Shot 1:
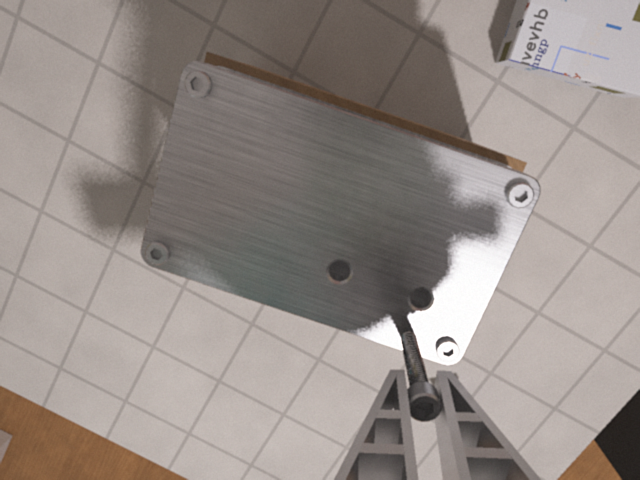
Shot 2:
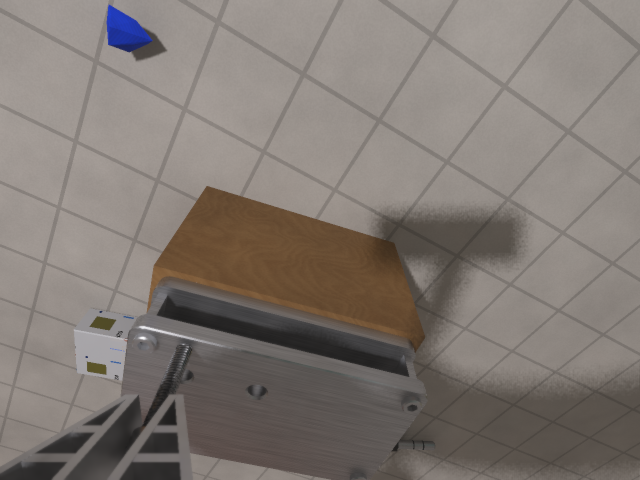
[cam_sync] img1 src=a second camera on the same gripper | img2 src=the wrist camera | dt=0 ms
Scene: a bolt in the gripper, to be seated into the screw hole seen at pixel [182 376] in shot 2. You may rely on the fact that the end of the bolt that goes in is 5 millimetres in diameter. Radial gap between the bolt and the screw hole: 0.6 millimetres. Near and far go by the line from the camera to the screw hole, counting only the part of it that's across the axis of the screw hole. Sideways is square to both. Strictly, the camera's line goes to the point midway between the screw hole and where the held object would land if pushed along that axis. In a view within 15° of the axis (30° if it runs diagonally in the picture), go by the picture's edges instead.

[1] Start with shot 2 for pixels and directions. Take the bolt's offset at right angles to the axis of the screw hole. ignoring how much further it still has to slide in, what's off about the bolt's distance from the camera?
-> it's too close

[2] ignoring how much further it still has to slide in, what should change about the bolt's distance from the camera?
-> make it farther
